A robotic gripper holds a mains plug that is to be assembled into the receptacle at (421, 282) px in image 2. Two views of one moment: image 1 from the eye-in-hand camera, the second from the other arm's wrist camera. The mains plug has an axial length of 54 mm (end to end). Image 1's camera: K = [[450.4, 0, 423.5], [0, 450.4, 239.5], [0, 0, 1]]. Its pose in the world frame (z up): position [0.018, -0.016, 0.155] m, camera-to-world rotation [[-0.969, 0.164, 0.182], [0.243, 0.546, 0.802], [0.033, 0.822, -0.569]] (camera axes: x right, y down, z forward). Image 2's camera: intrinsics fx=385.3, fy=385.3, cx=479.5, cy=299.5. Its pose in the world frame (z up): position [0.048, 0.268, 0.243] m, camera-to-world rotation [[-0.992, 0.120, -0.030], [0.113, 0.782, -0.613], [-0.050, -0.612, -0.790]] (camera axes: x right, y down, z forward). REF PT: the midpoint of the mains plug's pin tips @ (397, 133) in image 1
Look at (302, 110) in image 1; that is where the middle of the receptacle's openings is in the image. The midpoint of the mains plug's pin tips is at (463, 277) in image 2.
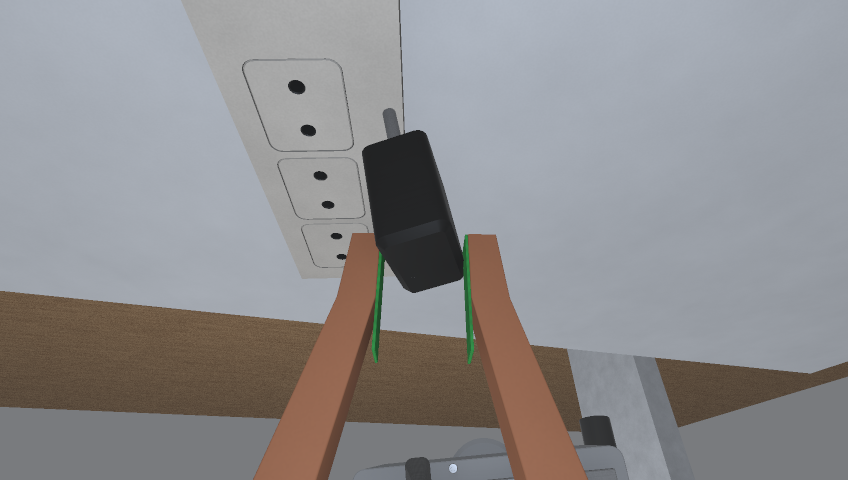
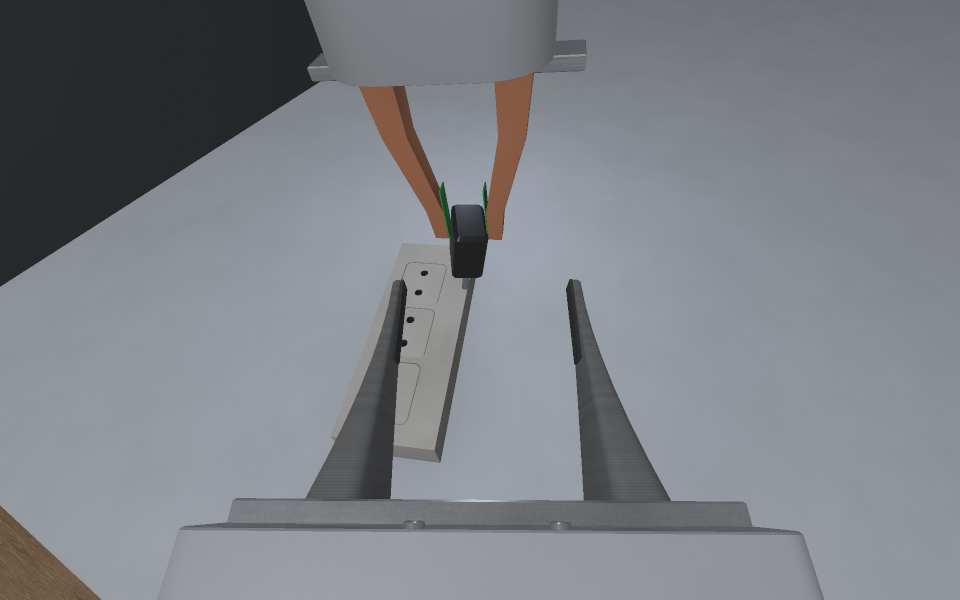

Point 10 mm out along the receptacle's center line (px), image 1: (299, 129)
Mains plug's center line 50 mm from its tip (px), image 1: (423, 253)
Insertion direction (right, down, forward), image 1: [-0.03, -0.82, 0.57]
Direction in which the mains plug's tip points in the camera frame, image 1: [-0.18, -0.81, 0.56]
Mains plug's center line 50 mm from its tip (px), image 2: (469, 225)
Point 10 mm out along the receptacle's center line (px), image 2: (419, 273)
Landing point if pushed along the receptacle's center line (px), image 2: (465, 287)
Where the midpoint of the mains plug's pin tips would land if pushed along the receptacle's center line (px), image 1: (397, 111)

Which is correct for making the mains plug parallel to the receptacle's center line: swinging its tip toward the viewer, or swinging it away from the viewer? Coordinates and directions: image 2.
Toward

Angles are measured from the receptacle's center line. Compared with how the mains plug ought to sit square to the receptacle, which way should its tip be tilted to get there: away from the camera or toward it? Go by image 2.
Toward it

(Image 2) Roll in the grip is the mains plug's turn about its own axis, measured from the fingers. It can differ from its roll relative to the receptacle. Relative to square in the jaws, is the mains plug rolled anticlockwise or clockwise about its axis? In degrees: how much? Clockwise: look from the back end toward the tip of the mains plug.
Anticlockwise, 14.3 deg

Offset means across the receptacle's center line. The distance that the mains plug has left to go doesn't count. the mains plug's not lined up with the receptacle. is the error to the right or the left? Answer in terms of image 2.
to the right

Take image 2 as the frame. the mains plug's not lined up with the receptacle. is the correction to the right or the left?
to the left

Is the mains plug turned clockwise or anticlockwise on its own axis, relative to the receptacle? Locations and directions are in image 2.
Anticlockwise

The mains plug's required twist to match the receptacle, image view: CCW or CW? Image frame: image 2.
CW

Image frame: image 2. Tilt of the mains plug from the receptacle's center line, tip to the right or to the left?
Left

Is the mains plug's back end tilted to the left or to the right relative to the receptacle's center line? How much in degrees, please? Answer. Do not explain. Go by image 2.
Right, 8.1 deg

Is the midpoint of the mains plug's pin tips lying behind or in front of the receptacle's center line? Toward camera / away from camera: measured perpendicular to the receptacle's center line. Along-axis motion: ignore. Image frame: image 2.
In front
